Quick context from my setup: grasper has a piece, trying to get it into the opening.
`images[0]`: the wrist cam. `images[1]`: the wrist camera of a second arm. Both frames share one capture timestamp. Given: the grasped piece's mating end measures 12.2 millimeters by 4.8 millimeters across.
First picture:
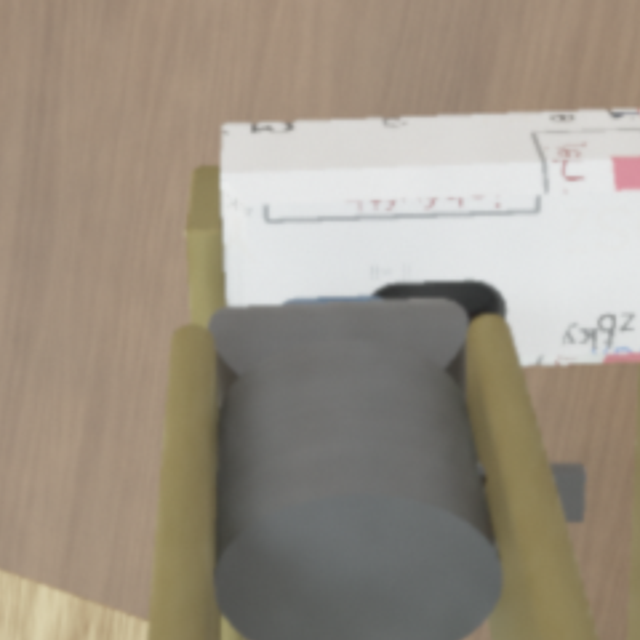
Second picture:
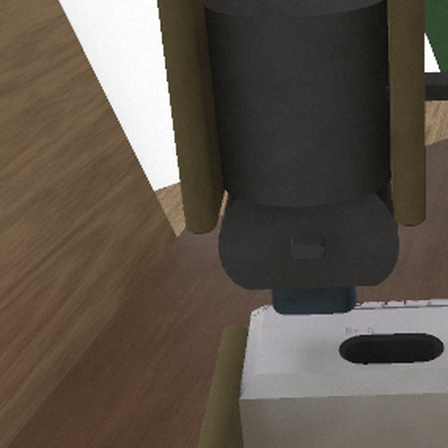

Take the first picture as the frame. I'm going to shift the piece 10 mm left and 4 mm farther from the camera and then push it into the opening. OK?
No. That move goes the wrong way. Move the piece 10 mm right and 4 mm farther from the camera. Then guide it straight in.
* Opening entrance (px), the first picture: (434, 313)
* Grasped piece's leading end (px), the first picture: (332, 316)
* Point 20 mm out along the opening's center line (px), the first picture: (454, 412)
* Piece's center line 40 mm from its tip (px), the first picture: (354, 551)
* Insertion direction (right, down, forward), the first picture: [0.03, -0.41, 0.91]
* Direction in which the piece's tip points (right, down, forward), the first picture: [0.03, -0.42, 0.91]
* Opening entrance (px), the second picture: (391, 348)
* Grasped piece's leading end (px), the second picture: (315, 306)
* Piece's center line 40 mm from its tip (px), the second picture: (297, 31)
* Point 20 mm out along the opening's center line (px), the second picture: (388, 222)
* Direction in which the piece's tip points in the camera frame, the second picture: [0.04, 0.87, 0.49]
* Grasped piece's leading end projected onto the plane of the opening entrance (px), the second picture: (317, 339)
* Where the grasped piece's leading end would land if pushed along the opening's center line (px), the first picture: (330, 291)
